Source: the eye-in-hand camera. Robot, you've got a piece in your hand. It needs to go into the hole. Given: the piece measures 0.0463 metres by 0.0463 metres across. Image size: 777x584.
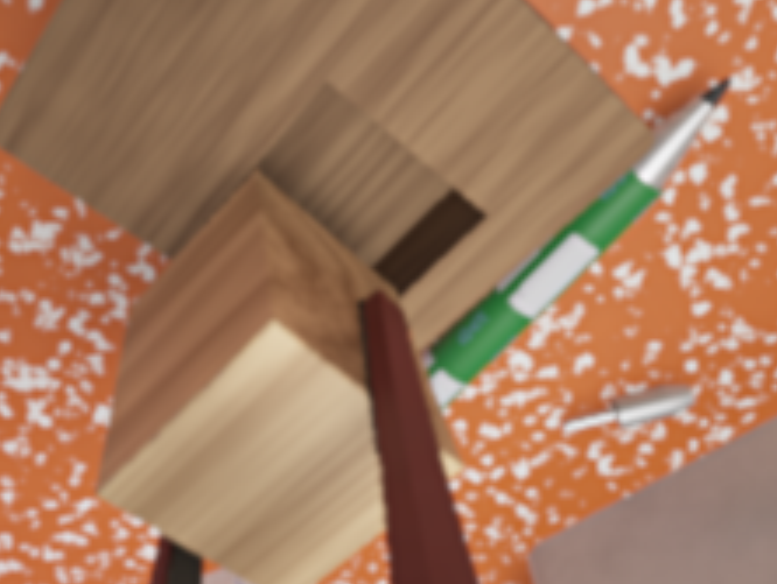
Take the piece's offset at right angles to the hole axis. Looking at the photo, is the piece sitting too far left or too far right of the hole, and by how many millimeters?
Too far left, 18 mm
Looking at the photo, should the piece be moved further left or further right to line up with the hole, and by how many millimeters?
Further right, 18 mm
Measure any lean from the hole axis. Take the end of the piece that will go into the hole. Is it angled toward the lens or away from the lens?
Away from the lens
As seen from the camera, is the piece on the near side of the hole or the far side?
far
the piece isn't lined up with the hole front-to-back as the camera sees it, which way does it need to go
forward, toward the camera
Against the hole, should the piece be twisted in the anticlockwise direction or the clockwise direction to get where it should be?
anticlockwise
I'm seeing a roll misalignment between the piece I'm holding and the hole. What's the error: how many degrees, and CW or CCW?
4° CW
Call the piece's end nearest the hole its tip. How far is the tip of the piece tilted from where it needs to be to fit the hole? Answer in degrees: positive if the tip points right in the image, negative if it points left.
-4°
